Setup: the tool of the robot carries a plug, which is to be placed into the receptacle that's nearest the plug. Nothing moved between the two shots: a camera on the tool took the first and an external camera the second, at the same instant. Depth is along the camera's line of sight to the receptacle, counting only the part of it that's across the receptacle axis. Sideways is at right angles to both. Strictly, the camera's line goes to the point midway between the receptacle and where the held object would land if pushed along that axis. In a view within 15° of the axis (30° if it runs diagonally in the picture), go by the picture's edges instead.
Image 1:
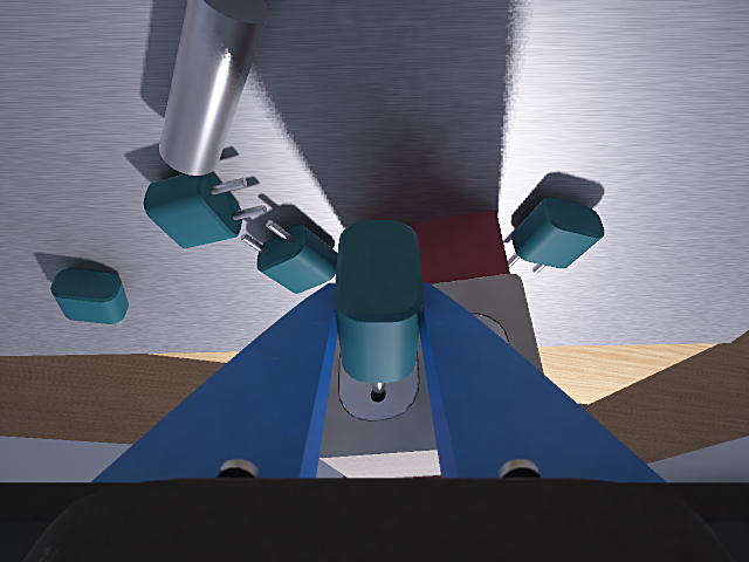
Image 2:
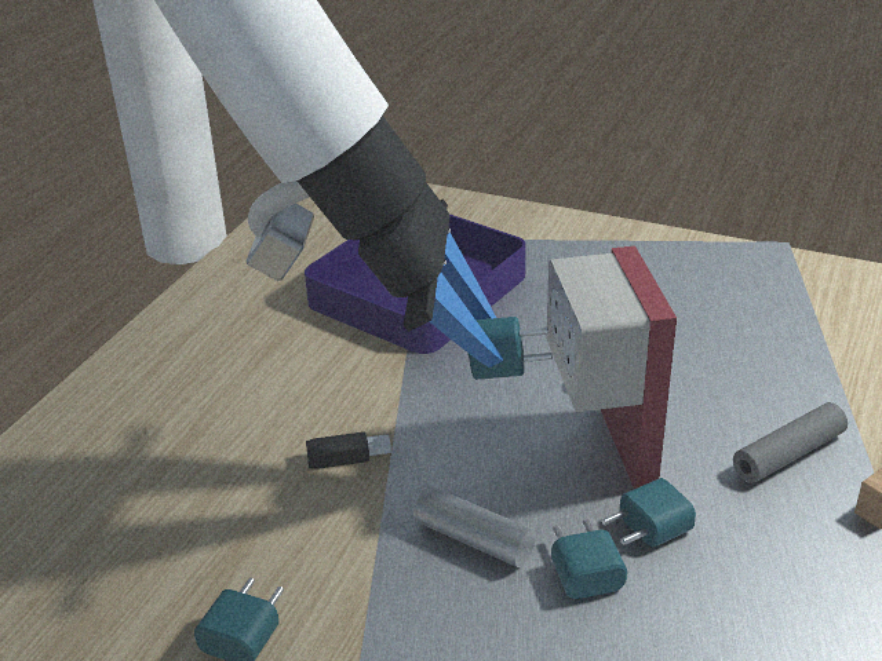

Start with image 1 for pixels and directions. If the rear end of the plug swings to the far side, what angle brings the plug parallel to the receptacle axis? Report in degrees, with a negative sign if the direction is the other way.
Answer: -1
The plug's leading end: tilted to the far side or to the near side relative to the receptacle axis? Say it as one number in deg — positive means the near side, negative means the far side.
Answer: 1
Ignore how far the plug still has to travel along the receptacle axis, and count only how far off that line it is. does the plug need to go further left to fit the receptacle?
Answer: yes
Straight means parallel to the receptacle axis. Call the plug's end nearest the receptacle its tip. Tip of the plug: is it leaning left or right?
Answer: Left.
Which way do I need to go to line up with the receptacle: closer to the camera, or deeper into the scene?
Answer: Deeper into the scene.
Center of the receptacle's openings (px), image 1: (377, 369)
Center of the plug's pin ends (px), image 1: (378, 362)
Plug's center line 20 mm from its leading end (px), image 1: (378, 327)
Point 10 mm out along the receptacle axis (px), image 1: (371, 358)
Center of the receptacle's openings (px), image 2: (568, 347)
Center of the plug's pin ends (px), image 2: (550, 343)
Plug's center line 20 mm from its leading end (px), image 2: (517, 346)
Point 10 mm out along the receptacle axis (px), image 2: (552, 348)
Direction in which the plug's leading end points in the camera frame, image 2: [0.98, -0.09, -0.15]
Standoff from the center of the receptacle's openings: 11 mm
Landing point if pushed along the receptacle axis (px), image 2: (567, 341)
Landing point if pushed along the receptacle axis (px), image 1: (385, 374)
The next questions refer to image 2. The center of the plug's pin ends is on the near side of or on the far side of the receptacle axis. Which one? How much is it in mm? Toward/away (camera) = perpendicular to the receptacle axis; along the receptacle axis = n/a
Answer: 1 mm to the far side
